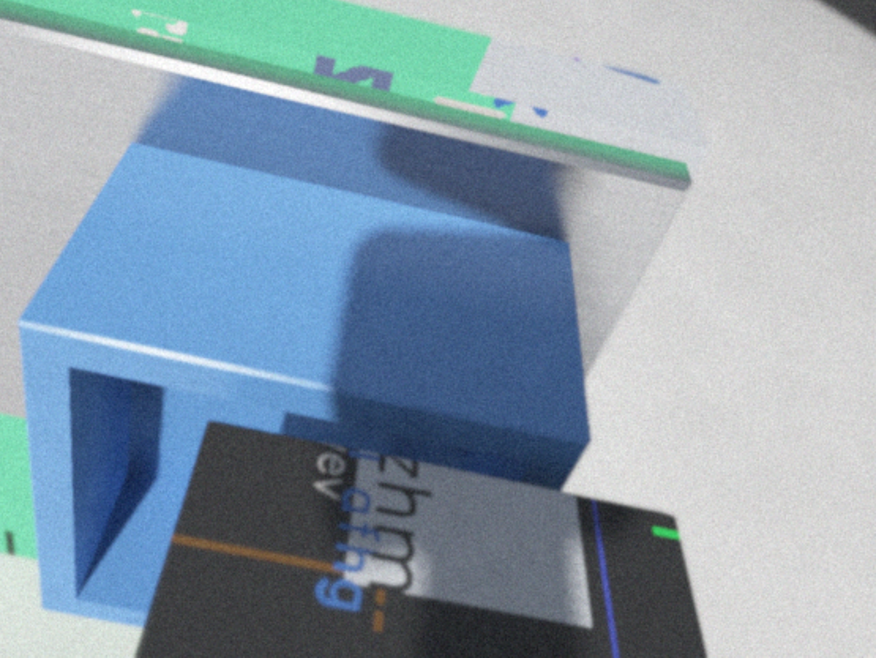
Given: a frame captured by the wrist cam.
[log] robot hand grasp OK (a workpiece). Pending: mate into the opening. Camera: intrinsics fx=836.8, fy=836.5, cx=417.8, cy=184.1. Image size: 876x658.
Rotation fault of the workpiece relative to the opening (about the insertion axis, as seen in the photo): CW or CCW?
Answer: CW
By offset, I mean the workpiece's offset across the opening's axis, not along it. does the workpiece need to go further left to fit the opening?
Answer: yes
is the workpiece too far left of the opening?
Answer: no
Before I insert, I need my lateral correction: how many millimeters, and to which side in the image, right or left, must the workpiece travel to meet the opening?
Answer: 15.1 mm, left
